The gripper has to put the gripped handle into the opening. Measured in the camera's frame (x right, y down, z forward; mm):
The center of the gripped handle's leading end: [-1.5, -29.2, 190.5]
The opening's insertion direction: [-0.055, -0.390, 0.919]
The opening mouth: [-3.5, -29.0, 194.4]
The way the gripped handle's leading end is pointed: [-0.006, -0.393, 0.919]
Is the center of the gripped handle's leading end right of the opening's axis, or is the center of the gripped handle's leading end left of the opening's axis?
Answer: Right
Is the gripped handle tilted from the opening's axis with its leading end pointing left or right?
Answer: Right
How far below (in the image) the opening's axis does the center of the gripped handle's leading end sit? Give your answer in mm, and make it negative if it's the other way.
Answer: -1.7
